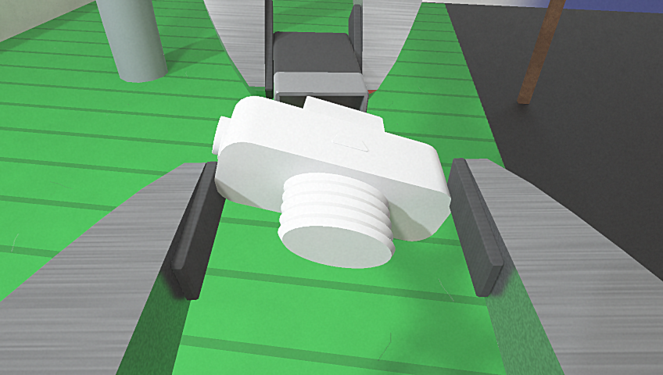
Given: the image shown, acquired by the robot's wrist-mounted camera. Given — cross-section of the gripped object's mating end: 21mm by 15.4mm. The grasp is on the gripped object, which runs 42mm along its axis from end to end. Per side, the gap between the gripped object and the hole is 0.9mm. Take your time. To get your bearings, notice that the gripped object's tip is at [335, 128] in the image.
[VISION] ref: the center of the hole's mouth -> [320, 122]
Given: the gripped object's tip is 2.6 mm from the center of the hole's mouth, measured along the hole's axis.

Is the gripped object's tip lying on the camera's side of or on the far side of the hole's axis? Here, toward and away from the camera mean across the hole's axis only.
Far side
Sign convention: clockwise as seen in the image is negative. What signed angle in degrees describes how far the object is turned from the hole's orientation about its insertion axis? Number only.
-15
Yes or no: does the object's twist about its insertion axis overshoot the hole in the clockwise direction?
Yes
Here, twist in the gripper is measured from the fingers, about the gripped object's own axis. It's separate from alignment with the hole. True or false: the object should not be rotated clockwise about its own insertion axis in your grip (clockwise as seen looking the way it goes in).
True
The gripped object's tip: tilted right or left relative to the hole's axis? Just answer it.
Right
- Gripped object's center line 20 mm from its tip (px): [336, 176]
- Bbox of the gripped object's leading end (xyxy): [294, 96, 379, 157]
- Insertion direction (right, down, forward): [-0.11, -0.68, 0.73]
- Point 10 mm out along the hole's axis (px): [324, 144]
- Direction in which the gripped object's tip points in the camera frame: [0.00, -0.68, 0.73]
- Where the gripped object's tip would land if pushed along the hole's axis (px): [334, 123]
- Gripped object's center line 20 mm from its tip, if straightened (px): [346, 175]
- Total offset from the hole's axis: 4.0 mm
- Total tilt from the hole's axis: 6 deg
